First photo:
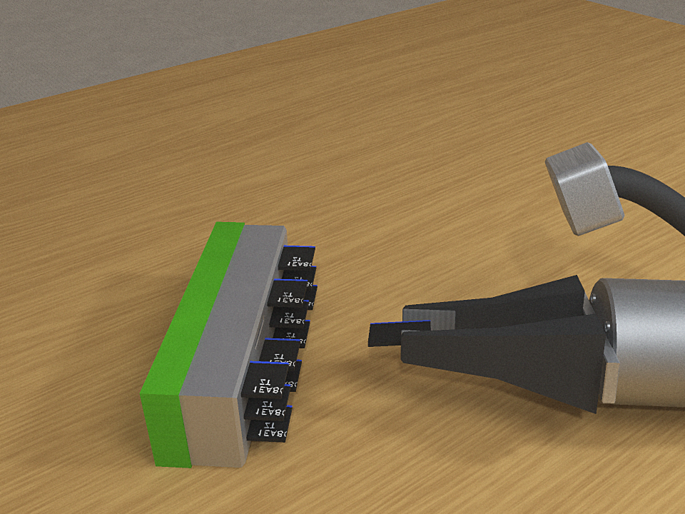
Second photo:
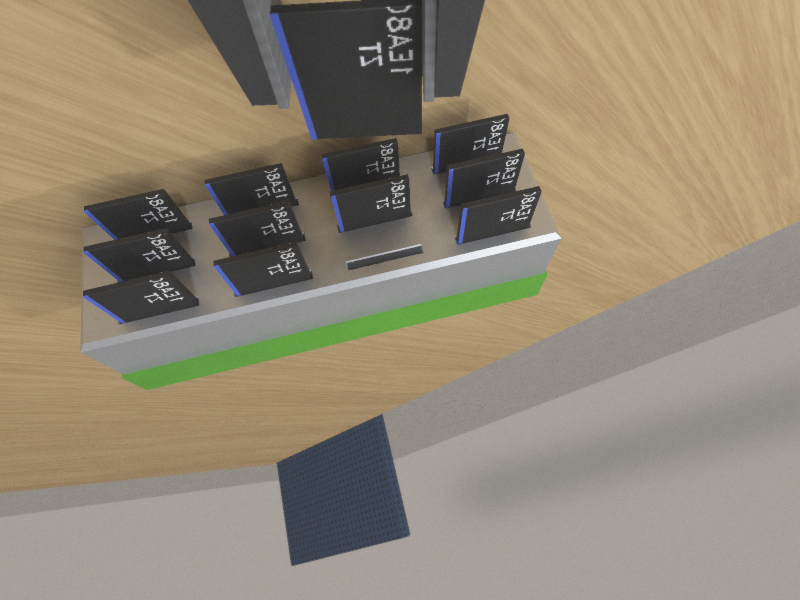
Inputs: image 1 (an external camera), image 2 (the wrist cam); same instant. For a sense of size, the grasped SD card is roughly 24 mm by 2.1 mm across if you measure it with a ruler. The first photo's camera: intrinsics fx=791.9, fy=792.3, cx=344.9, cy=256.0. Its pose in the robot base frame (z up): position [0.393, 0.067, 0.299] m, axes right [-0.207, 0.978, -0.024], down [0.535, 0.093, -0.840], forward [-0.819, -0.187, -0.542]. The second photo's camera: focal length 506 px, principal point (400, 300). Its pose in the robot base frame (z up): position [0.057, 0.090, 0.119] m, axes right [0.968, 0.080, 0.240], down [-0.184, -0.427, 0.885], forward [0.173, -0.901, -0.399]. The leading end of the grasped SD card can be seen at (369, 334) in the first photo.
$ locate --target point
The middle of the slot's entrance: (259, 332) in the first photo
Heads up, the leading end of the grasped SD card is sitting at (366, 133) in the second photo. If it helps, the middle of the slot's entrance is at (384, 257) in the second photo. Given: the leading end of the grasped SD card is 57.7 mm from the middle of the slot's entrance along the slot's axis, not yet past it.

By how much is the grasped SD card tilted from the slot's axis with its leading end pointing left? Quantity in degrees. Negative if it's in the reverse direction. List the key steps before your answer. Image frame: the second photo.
Leading end at (366, 133)
30 mm back along its center line: (347, 16)
If it were straight, that would be at (349, 3)
The difference has a component of 3.3 px left
At about 6.18 px/mm, that's 3.3 / 6.18 = 0.5 mm
Its rear end leans asin(0.5 / 30) = 1° that way, so its leading end points right
Answer: -1

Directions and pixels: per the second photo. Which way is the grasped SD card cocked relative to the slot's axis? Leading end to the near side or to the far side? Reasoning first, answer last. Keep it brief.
If it were straight, the grasped SD card would be seen about 42° from end-on
It's seen about 37° from end-on
Its rear end leans 42 - 37 = 5° to the near side, so its leading end points to the far side
Answer: Far side

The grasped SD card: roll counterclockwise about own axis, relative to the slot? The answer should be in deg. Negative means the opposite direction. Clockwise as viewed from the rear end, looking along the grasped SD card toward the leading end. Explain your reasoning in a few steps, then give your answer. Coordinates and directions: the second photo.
Across its leading end, its midline runs from (311, 135) to (421, 130)
Matched to the slot, that would run from (312, 145) to (420, 120)
So it's rolled about 12° clockwise
Answer: -12
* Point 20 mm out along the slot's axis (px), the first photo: (297, 333)
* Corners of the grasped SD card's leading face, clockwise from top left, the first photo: (370, 323), (370, 326), (367, 347), (367, 343)
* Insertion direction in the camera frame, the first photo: [-1.00, -0.03, 0.09]
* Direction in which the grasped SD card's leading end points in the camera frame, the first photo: [-0.99, 0.06, 0.11]
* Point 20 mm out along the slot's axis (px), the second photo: (380, 223)
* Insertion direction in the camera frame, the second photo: [0.04, 0.40, 0.91]
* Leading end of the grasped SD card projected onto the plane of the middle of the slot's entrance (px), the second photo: (383, 259)
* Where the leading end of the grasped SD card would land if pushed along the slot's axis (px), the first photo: (259, 330)
